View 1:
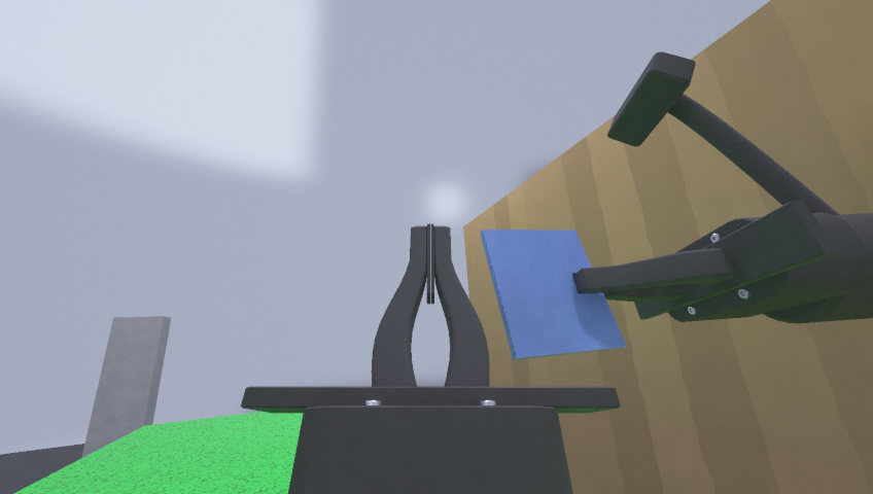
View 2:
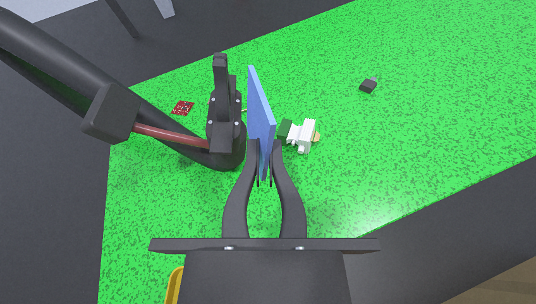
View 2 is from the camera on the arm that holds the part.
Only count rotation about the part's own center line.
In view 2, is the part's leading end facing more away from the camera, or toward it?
away
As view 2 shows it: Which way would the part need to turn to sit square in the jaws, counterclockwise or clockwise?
counterclockwise
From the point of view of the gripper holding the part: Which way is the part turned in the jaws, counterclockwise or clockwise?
clockwise
